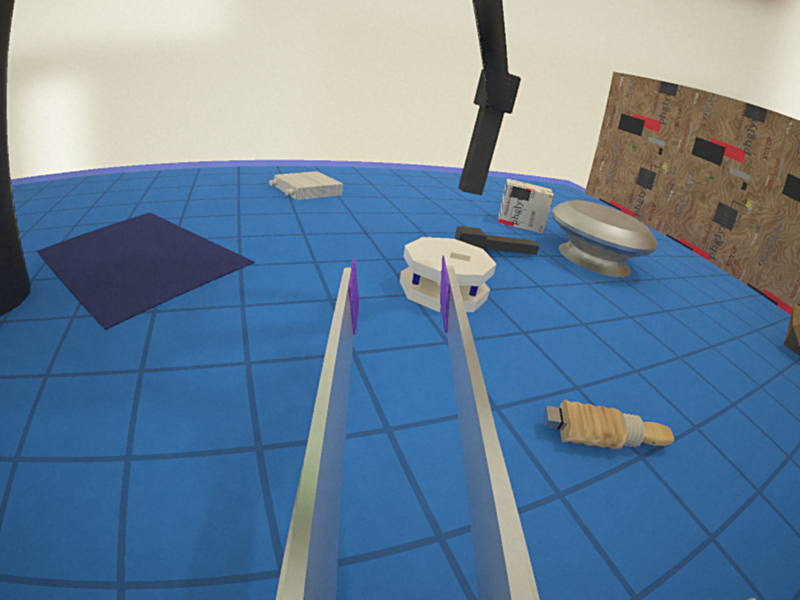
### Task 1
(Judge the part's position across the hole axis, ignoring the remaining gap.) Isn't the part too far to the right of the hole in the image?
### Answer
No
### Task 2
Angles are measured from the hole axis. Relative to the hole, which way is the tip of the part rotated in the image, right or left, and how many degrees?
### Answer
Left, 4.0 degrees
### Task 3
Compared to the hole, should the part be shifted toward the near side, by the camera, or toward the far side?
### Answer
Toward the far side, 8 mm.
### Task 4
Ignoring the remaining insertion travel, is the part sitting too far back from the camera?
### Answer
No.
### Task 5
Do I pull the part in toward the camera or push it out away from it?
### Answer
Push it out away from the camera, 8 mm.
